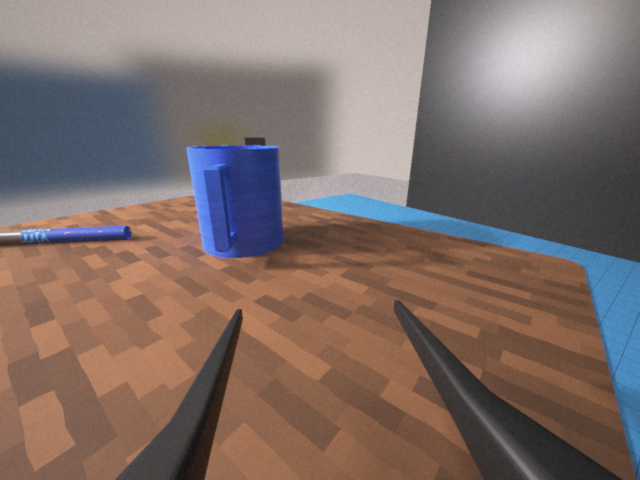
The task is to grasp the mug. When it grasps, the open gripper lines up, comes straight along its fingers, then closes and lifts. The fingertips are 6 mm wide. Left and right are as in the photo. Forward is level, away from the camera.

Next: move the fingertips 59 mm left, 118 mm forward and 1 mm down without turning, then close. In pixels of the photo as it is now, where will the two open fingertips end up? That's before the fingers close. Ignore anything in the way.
(209, 226) and (288, 224)

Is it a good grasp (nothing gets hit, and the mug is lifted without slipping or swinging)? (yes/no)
no

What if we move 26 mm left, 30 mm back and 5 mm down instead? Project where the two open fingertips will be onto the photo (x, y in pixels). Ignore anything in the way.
(135, 383) and (337, 368)

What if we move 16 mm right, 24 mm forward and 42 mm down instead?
(290, 350) and (403, 342)

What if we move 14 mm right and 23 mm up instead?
(273, 263) and (435, 256)
